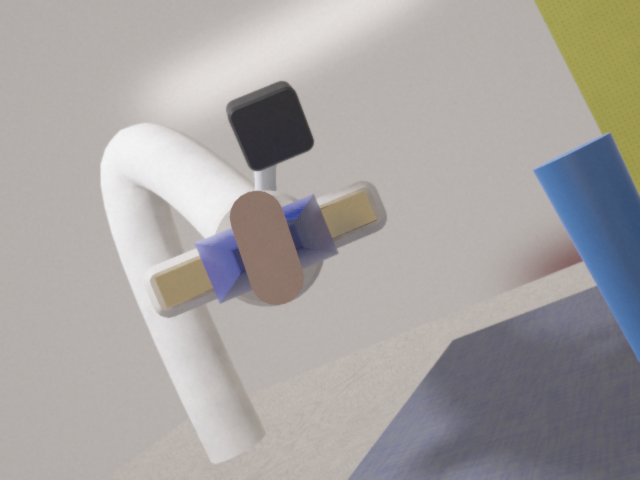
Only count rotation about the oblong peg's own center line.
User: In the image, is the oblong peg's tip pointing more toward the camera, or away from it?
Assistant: toward

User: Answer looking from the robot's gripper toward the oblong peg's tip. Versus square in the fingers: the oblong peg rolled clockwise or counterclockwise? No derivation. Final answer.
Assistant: counterclockwise
